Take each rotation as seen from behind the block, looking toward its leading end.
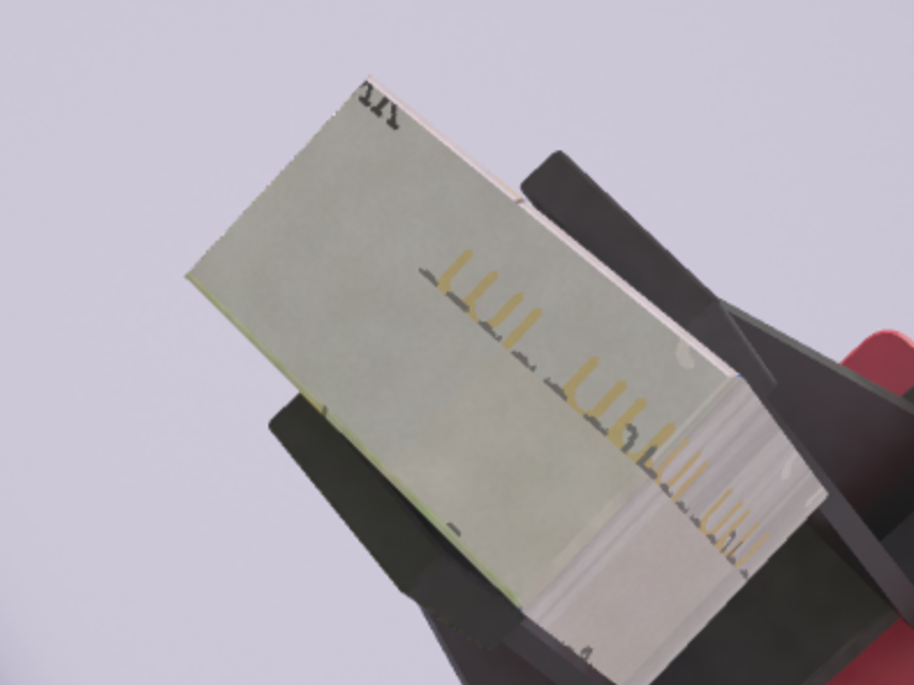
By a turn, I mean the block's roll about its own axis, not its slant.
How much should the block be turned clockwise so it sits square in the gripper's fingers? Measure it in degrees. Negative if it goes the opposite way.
-4.4
